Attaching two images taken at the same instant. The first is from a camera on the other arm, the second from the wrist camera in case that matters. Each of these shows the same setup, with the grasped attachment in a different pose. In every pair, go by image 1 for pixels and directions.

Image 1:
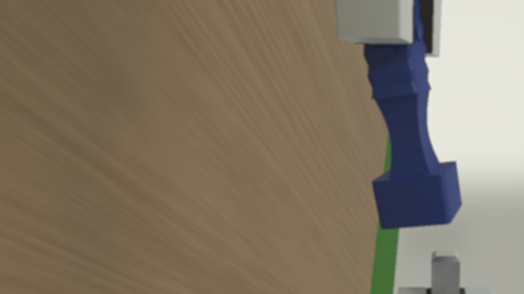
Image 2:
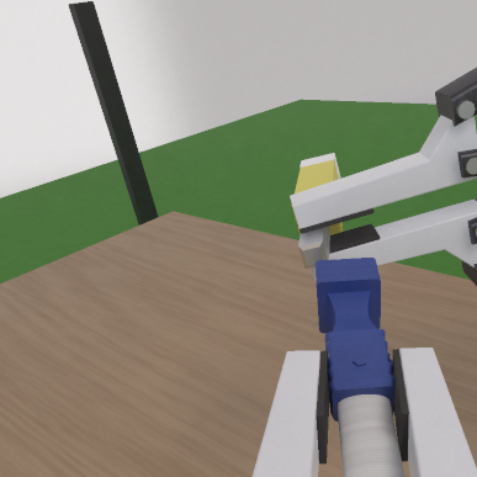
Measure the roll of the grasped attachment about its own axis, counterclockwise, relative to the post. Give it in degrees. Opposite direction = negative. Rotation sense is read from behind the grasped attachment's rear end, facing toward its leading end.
-12
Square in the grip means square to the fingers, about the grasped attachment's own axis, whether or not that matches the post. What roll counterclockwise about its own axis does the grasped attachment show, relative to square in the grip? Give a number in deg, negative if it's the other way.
0
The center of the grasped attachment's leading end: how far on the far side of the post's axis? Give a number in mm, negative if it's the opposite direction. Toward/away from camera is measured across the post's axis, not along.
-7.5
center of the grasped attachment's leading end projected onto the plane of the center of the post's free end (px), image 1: (423, 263)

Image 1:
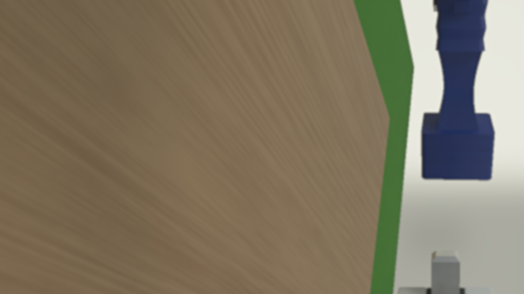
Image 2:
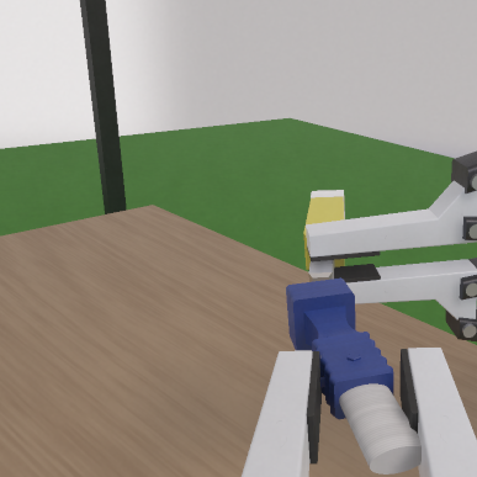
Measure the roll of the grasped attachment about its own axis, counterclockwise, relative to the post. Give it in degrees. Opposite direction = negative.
0
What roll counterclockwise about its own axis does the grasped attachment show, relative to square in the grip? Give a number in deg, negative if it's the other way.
0
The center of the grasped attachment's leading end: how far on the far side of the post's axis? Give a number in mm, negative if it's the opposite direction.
0.2
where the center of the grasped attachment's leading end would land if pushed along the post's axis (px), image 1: (455, 253)

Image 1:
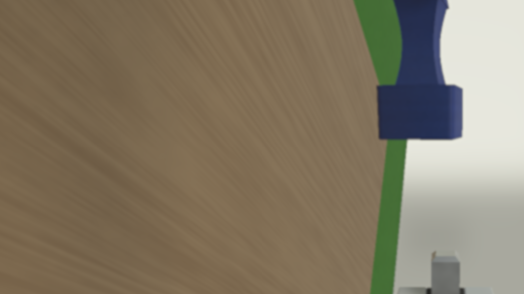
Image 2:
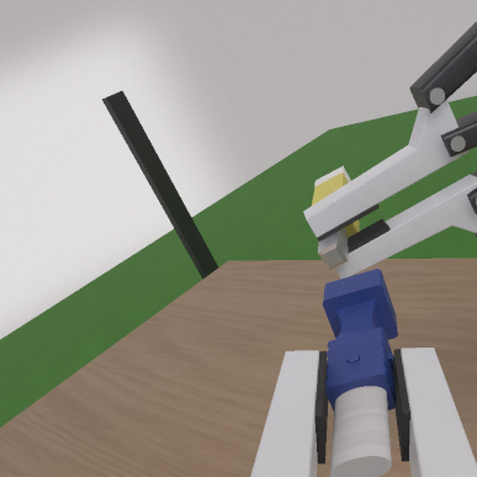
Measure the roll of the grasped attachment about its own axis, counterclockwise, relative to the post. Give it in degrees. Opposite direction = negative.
-10
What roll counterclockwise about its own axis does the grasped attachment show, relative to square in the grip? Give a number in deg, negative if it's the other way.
17
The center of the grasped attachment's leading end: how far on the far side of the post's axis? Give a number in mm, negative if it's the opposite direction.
-6.1
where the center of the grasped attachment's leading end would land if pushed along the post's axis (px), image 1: (424, 261)

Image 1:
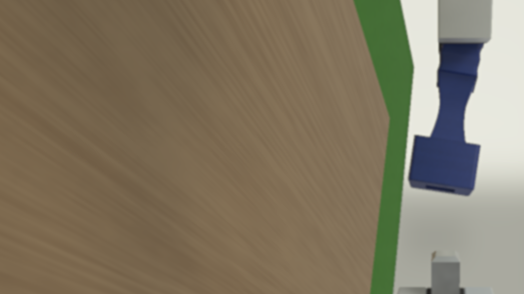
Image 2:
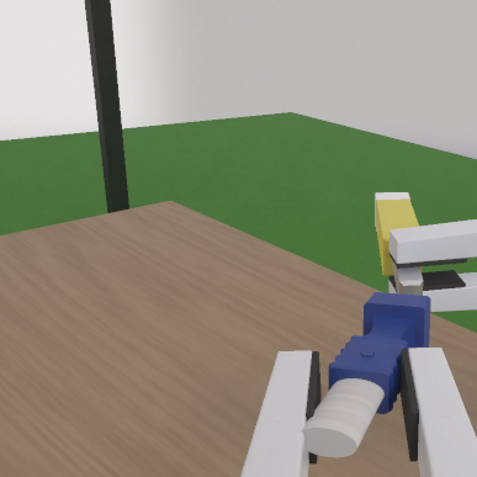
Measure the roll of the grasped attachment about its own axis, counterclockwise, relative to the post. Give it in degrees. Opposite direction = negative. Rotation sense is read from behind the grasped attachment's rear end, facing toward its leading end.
0
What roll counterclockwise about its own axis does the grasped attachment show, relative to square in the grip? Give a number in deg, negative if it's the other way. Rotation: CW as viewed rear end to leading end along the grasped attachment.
-1
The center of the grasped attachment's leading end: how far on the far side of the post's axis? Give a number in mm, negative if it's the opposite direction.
4.0
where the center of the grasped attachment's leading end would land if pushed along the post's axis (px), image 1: (440, 248)
